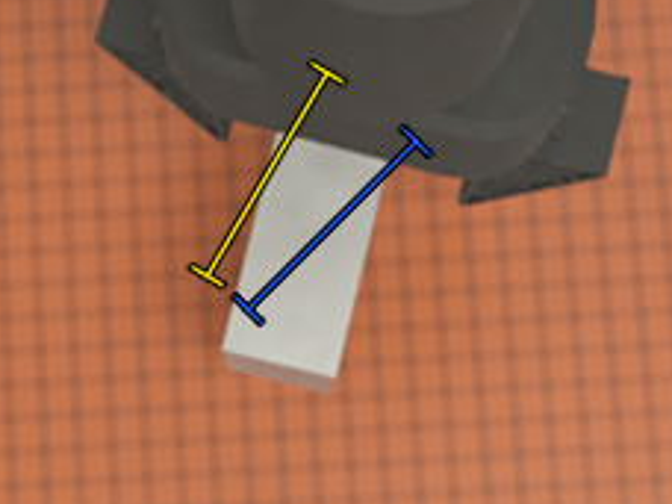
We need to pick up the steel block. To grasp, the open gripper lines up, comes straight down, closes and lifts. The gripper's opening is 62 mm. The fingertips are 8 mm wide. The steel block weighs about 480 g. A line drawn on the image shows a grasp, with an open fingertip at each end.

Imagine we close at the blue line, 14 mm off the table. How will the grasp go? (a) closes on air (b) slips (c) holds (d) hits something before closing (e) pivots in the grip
d
